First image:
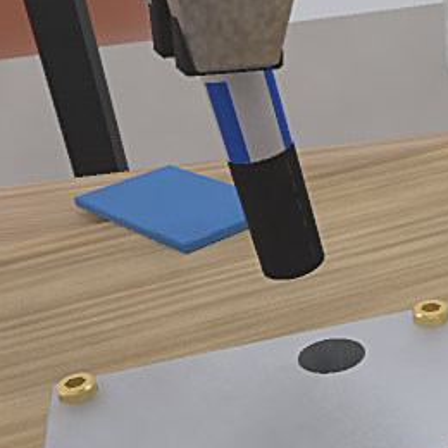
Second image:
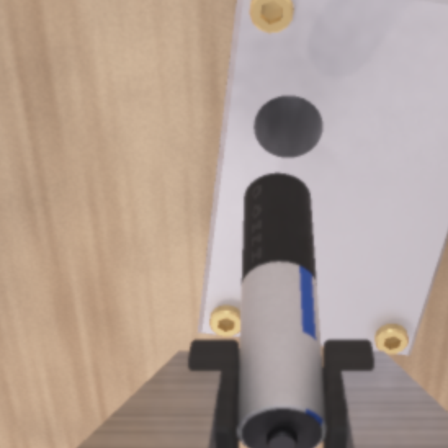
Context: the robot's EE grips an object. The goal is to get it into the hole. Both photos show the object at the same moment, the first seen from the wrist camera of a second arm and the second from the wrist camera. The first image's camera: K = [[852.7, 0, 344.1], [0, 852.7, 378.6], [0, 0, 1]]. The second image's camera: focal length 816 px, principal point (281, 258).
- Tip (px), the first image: (294, 265)
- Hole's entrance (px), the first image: (331, 355)
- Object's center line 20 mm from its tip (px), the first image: (259, 149)
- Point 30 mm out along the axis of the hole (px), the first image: (307, 189)
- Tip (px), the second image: (277, 198)
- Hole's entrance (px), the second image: (288, 127)
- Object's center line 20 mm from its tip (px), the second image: (279, 288)
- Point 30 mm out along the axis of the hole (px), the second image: (291, 224)
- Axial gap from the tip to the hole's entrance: 1.73 cm
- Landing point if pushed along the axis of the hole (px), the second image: (277, 145)
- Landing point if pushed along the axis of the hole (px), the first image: (308, 356)

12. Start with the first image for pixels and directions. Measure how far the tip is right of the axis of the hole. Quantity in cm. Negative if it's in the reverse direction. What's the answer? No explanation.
-0.39

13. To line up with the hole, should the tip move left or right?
Right

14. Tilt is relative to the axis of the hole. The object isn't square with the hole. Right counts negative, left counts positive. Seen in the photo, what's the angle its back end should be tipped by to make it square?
-7°

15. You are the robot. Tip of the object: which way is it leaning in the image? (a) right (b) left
a

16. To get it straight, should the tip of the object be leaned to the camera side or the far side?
Lean it 2° to the camera side.

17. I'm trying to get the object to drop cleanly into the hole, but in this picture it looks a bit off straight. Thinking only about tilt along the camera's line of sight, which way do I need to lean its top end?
Away from the camera

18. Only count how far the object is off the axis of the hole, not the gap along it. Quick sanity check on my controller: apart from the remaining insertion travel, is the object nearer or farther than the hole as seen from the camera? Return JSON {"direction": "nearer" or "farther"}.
{"direction": "farther"}

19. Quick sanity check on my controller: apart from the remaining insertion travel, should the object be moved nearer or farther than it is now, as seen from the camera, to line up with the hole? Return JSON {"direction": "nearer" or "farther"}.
{"direction": "nearer"}

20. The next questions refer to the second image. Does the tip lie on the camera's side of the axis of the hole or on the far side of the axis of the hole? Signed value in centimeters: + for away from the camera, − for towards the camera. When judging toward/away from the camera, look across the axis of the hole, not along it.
0.35

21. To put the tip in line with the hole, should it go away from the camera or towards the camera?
Towards

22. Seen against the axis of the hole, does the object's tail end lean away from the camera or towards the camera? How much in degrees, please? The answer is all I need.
7 degrees away
